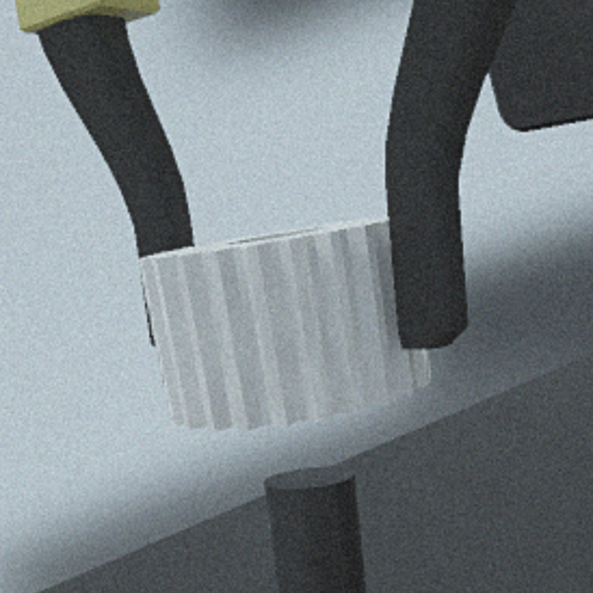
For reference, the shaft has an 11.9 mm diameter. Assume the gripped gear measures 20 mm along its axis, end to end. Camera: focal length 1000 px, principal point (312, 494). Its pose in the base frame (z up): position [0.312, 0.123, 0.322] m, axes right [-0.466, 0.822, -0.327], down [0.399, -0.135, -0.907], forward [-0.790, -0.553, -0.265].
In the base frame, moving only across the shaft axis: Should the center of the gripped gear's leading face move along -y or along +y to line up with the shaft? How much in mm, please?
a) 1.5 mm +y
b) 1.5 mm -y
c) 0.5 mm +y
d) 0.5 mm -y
a
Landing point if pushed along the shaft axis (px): (308, 472)
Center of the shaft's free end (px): (308, 477)
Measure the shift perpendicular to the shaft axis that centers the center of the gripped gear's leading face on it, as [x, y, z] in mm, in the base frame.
[2.4, 1.5, 0.1]
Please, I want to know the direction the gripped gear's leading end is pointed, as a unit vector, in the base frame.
[0.08, -0.16, -0.98]
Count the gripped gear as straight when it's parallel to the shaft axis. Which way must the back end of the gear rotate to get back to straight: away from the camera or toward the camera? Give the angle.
Away from the camera, 3°
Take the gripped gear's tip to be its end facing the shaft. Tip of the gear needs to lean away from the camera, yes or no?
No
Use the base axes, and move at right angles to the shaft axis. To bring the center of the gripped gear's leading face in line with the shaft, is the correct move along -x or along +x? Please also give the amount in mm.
+x, 2.4 mm
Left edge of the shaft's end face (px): (263, 482)
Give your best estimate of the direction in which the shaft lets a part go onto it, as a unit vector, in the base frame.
[0.15, -0.17, -0.97]
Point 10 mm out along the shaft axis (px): (300, 401)
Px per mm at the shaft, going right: 7.7
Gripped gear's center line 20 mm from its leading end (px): (274, 238)
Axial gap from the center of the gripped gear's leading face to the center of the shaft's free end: 10.3 mm
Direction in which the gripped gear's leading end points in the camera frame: [0.16, 0.95, 0.29]
